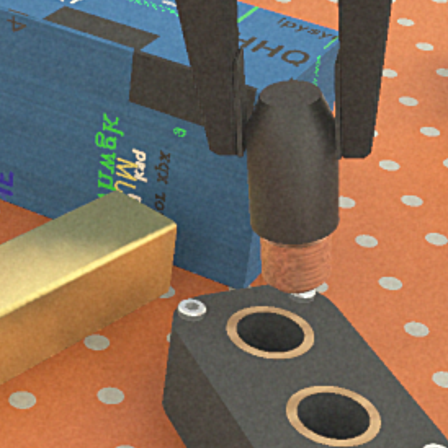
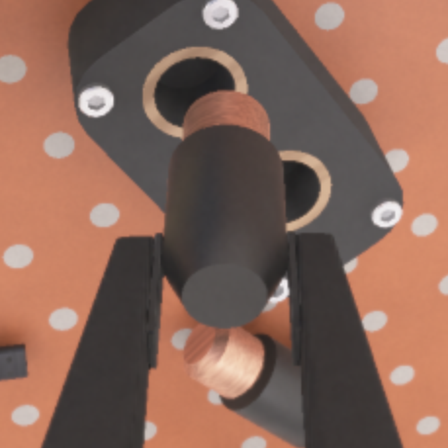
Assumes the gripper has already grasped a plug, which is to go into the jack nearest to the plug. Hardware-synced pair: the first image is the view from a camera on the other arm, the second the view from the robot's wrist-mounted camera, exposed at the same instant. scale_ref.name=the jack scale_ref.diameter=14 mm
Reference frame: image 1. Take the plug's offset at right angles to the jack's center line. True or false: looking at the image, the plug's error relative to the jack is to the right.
True
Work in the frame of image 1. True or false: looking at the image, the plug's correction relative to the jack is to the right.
False
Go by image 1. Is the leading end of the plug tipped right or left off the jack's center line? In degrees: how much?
10.0° right
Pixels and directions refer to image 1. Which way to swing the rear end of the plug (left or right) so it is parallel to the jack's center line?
Right
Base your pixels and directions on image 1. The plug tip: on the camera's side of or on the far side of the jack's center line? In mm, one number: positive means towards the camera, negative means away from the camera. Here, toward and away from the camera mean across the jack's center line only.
-2
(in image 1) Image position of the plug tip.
(296, 280)
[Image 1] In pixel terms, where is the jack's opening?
(270, 332)
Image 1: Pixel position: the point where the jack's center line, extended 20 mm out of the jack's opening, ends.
(284, 250)
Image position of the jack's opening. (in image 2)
(195, 93)
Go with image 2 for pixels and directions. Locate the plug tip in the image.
(226, 119)
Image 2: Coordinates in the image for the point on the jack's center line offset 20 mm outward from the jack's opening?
(213, 157)
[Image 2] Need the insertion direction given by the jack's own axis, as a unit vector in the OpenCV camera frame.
[-0.22, -0.46, 0.86]
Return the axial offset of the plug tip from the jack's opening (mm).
12
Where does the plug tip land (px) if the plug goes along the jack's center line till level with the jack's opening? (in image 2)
(214, 81)
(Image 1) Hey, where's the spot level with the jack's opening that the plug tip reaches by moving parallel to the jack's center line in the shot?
(287, 330)
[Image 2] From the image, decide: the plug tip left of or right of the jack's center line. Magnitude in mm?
4 mm right
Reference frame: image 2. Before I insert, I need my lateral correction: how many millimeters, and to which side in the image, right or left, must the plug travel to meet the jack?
4 mm, left
